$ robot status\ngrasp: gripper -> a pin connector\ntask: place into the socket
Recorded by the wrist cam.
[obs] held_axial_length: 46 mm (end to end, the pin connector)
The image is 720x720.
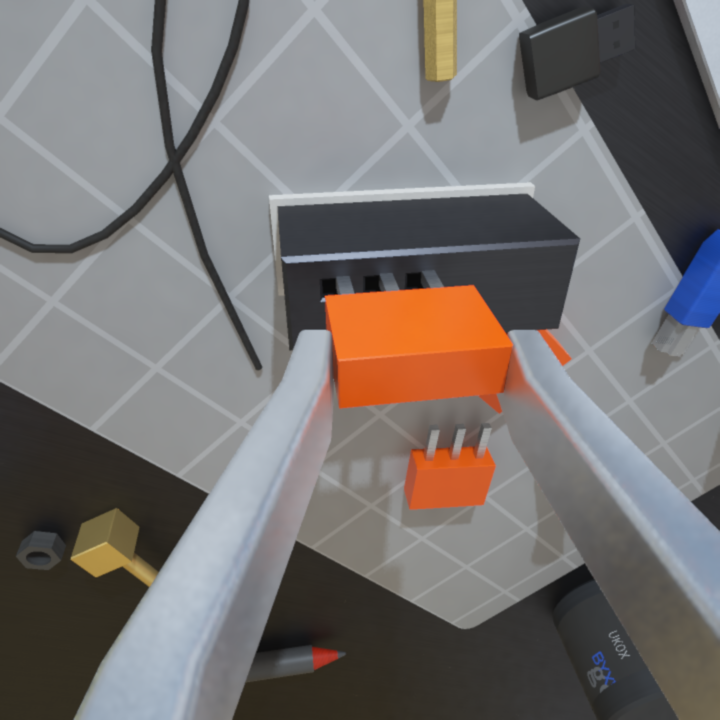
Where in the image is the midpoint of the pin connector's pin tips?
[385, 279]

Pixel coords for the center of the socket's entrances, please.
[375, 286]

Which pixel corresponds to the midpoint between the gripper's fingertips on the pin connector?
[417, 364]

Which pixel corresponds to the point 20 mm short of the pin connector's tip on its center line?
[400, 315]

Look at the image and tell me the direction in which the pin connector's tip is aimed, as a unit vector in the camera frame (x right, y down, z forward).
[-0.15, -0.57, 0.81]

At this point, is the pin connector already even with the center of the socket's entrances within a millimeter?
Yes

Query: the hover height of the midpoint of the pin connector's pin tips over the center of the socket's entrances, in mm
0

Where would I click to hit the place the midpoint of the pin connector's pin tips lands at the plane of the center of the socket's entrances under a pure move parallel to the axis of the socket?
[385, 278]

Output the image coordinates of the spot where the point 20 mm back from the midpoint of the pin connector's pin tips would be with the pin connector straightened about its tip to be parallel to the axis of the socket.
[400, 315]

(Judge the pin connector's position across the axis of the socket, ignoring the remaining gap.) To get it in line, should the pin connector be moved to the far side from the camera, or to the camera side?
To the far side from the camera, 1 mm.

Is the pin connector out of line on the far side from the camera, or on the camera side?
On the camera side, 1 mm.

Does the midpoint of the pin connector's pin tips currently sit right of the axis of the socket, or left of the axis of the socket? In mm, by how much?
3 mm right

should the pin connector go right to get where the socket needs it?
no

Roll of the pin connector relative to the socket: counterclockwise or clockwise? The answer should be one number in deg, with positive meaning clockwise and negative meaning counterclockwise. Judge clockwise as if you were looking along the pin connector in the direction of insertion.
0
